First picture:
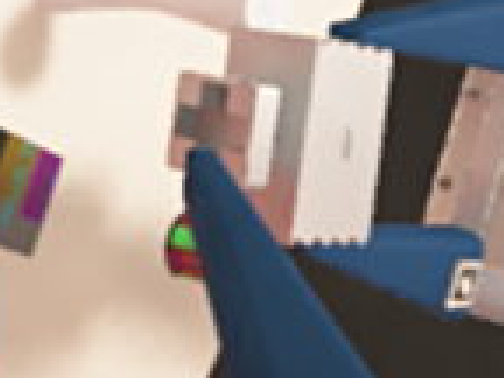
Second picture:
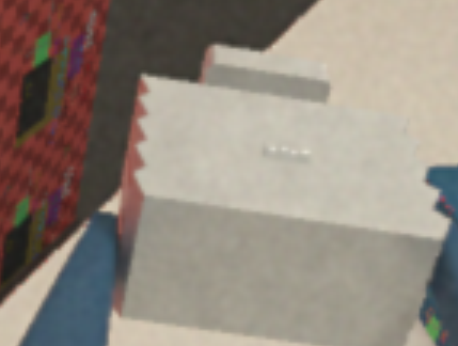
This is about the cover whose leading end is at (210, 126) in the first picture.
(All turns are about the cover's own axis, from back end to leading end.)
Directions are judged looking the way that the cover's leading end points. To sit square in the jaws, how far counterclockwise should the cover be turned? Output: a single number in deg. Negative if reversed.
9
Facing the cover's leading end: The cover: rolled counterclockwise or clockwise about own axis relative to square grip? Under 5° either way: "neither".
Counterclockwise
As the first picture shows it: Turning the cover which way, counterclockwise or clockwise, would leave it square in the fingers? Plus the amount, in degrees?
Clockwise, 9°
